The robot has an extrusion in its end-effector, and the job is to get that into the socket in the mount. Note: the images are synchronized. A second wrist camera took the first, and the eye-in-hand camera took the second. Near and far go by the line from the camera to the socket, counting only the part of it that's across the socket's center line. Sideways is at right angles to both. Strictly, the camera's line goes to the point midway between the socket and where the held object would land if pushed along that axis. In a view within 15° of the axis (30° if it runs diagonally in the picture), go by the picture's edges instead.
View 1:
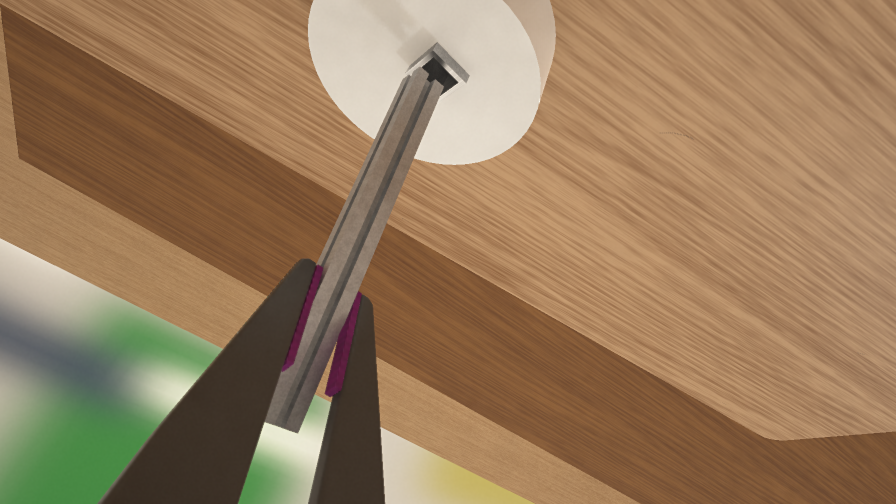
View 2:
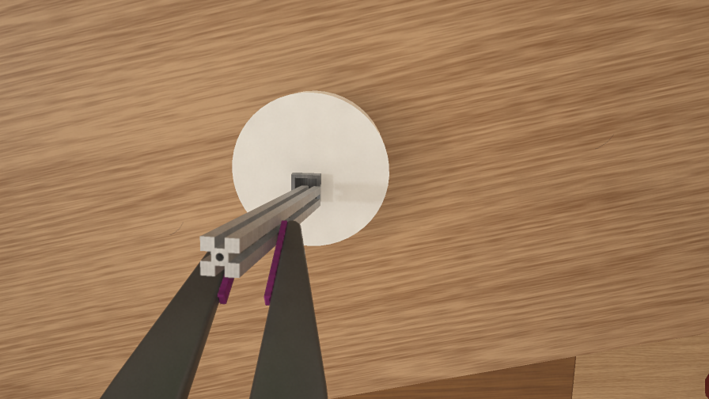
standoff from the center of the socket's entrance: 7 mm

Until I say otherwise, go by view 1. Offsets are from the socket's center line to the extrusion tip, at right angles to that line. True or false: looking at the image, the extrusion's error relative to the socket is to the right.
False

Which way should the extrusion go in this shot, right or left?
It should go right.
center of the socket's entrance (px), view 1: x=435, y=78
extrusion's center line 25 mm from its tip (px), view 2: x=299, y=203
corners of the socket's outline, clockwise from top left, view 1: x=411, y=74, x=433, y=57, x=458, y=82, x=436, y=98
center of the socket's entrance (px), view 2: x=305, y=188
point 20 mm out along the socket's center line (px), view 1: x=415, y=117
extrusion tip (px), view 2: x=310, y=195
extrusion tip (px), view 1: x=423, y=82
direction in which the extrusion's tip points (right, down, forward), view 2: [0.09, -0.14, 0.99]

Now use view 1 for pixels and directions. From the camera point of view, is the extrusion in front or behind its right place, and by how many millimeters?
In front, 3 mm

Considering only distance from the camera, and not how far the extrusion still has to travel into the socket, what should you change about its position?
Move it farther from the camera
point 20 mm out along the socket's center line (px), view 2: x=300, y=200
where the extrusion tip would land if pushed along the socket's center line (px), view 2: x=312, y=191

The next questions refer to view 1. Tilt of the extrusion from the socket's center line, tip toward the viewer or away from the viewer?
toward

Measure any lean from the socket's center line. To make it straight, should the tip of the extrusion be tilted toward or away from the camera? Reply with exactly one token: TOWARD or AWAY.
AWAY
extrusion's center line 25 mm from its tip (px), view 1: x=395, y=144
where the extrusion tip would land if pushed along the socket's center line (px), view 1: x=430, y=69

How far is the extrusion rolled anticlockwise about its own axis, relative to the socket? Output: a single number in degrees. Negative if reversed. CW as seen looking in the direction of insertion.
0

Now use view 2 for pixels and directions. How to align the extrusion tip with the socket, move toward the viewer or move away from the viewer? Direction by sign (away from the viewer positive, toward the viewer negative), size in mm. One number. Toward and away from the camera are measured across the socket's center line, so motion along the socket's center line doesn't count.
0

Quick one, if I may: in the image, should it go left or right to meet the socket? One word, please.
left

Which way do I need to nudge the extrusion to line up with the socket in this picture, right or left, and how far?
Left, 4 mm
